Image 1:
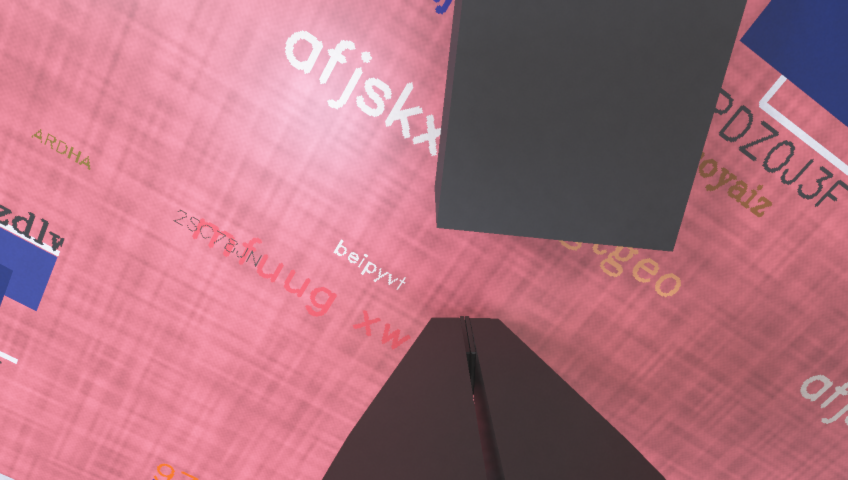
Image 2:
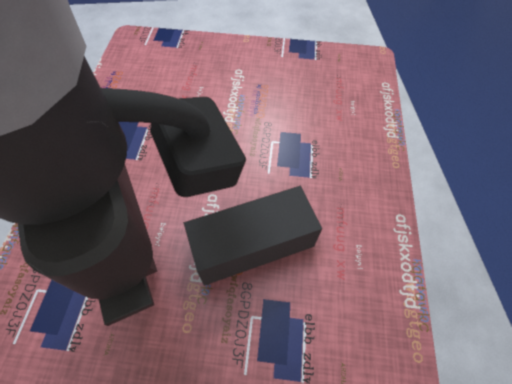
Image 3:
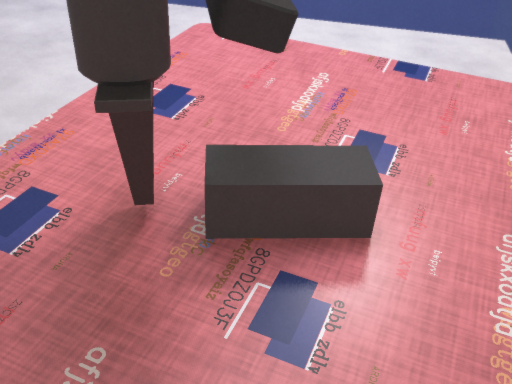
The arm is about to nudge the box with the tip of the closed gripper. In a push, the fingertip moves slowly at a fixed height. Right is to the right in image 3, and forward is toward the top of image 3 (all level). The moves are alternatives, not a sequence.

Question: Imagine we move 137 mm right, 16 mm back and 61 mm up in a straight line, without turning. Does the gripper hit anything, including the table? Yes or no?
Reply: Yes

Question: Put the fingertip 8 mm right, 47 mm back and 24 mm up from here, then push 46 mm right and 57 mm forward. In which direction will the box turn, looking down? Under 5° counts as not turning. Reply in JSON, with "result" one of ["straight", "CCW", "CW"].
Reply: {"result": "CW"}

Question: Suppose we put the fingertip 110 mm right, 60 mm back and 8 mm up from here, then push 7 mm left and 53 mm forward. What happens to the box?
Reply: It slides, and turns counterclockwise by about 30° (seen from above).

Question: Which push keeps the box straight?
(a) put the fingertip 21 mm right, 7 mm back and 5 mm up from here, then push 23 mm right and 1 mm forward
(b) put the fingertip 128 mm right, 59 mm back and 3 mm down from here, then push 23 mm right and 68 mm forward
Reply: (a)

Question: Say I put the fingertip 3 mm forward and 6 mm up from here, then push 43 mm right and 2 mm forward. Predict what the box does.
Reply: It slides along with almost no turn.

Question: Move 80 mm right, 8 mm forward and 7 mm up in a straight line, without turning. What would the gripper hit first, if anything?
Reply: The box
